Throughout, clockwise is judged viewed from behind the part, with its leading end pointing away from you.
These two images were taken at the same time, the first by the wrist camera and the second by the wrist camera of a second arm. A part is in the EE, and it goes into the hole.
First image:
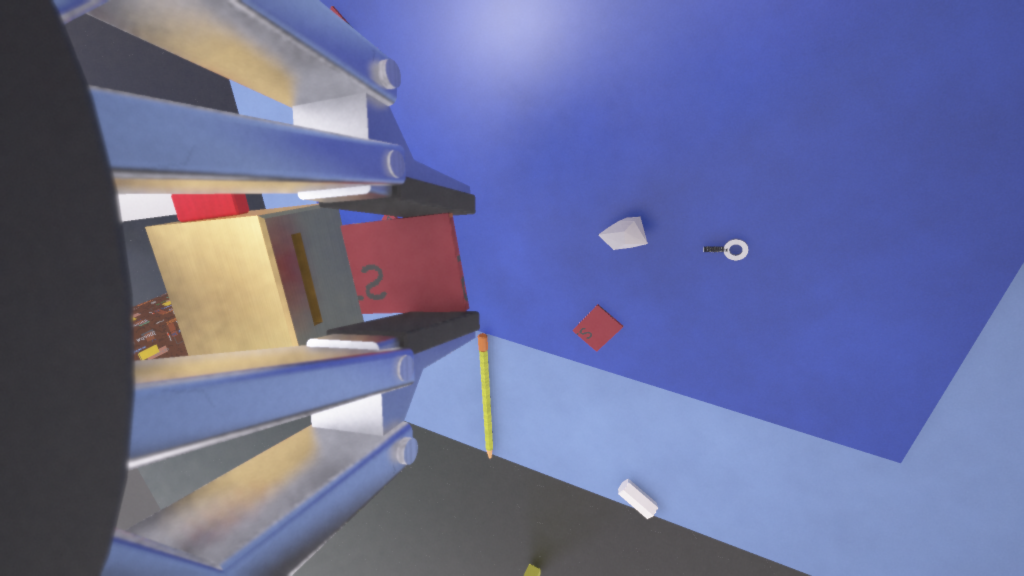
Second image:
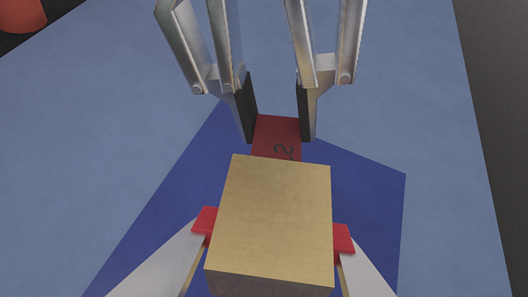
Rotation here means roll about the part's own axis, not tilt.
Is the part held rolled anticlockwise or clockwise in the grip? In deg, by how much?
anticlockwise, 13 degrees
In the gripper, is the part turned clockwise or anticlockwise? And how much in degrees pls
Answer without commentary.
anticlockwise, 13 degrees
